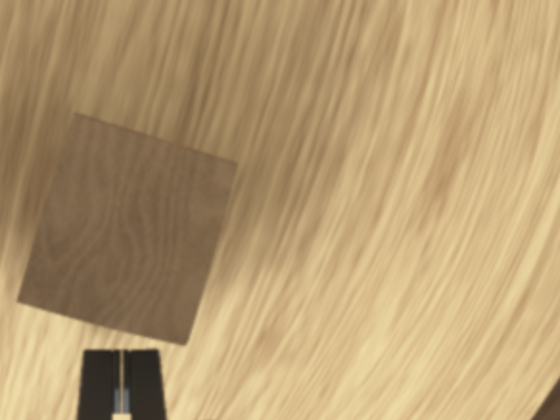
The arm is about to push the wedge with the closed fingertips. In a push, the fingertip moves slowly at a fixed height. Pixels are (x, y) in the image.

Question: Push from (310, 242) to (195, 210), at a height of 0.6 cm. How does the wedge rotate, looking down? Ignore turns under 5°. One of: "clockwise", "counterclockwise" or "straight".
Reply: counterclockwise
